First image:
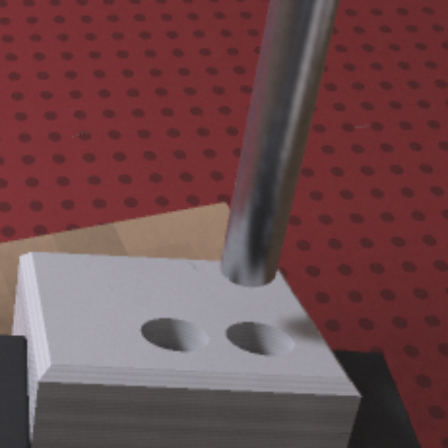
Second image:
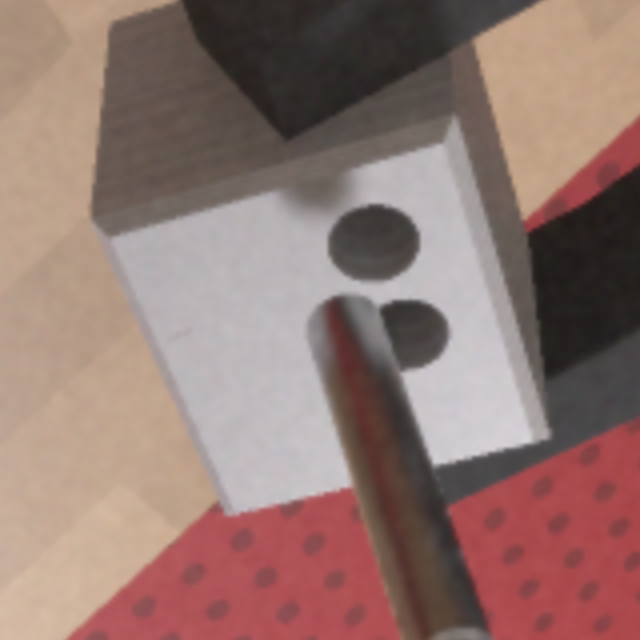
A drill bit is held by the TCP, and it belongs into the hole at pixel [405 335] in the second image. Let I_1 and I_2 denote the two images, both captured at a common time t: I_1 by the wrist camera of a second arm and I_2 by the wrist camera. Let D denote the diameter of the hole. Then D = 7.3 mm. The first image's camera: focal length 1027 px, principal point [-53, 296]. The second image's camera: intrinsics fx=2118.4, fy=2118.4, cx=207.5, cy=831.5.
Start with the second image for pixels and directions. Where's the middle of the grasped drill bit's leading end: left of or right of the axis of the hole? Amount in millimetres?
left, 5.0 mm

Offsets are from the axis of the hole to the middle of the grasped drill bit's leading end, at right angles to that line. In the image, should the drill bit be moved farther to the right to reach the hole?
Yes

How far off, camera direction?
6.6 mm too close to the camera.

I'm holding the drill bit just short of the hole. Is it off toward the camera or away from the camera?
It's off toward the camera.

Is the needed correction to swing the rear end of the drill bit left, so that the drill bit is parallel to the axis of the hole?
yes

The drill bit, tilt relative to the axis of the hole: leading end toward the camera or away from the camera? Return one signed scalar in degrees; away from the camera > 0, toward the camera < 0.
-1.1
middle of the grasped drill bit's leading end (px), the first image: [246, 274]
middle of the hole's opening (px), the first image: [174, 334]
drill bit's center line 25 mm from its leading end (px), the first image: [291, 61]
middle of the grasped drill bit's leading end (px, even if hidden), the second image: [341, 320]
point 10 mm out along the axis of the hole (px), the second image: [409, 415]
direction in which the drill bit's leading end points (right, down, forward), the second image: [-0.17, -0.77, 0.62]
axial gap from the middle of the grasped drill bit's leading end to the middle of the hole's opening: 6.1 mm
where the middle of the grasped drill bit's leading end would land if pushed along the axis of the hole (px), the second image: [340, 272]
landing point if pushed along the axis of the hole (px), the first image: [236, 323]

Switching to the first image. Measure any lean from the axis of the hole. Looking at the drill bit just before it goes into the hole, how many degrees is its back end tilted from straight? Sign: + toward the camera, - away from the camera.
+11.2°

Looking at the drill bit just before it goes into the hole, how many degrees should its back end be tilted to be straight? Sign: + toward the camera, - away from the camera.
-11.2°
